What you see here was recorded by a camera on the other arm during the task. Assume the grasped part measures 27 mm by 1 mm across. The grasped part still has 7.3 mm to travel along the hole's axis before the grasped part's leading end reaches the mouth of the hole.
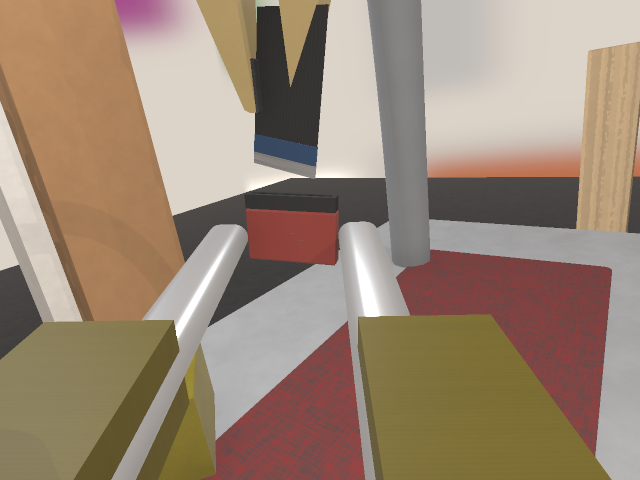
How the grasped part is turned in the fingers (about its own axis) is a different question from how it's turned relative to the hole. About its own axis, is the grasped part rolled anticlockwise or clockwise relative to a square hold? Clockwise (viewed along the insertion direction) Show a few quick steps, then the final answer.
Across its tip, its midline runs from (255, 162) to (314, 178)
Square in the fingers, that would run from (246, 165) to (321, 175)
So it's rolled about 23° clockwise
Answer: Clockwise
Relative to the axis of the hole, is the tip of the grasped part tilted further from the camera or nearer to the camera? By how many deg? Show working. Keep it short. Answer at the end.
If it were straight, the grasped part would be seen about 80° from end-on
It's seen about 77° from end-on
Its rear end leans 80 - 77 = 3° nearer to the camera, so its tip points further from the camera
Answer: Further, 3°
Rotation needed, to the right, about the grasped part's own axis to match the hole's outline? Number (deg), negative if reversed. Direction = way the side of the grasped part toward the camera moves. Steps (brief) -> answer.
Across its tip, its midline runs from (255, 162) to (314, 178)
Matched to the hole, that would run from (246, 165) to (321, 175)
So it's rolled about 23° to the left
Answer: 23
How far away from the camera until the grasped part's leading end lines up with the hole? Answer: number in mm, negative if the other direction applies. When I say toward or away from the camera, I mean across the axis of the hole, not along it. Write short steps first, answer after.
Tip at (283, 170), hole at (290, 194)
Gap along the axis ≈ 7.3 mm
Pushed straight in, it lands at (284, 191)
Its miss has a component of 3.0 px further from the camera
Scale that way ≈ 0.7 px/mm
Offset = 3.0 / 0.7 = 4.3 mm
Answer: -4.3
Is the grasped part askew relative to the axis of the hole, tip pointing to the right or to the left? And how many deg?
Left, 6°
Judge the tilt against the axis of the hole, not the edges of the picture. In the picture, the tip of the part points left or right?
left
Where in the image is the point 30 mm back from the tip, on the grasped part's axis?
(287, 74)
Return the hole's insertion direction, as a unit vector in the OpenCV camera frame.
[0.02, 0.94, 0.35]
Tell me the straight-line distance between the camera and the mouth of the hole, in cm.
13.2 cm
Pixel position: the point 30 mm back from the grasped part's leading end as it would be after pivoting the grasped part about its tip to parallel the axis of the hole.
(278, 74)
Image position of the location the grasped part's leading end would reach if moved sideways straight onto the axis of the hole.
(290, 172)
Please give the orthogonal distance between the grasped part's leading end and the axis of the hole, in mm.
4.9 mm
